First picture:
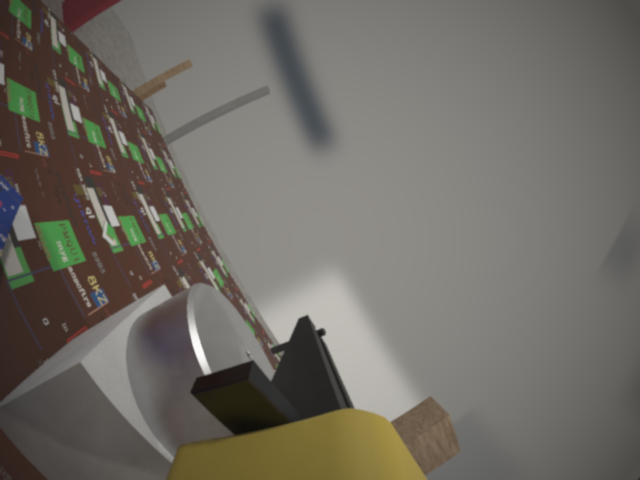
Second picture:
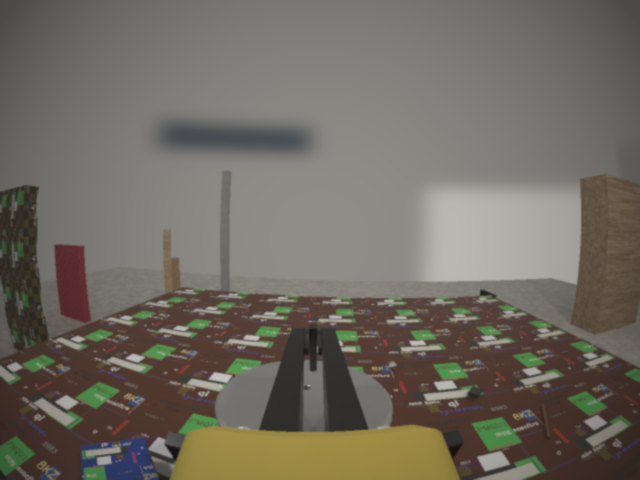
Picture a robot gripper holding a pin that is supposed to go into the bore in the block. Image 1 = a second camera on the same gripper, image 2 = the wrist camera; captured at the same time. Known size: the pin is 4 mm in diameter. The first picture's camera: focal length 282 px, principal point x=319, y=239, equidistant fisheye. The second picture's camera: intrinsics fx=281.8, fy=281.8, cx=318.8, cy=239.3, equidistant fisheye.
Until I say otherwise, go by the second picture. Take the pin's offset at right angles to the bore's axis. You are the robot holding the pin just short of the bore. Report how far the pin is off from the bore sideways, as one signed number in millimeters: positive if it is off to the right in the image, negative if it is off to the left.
+3.9 mm
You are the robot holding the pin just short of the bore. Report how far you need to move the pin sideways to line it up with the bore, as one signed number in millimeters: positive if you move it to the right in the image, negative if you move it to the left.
-3.9 mm
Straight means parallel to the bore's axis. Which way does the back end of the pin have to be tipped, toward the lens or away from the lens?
Away from the lens
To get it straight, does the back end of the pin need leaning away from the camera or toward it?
Away from the camera
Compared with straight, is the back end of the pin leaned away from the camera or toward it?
Toward the camera
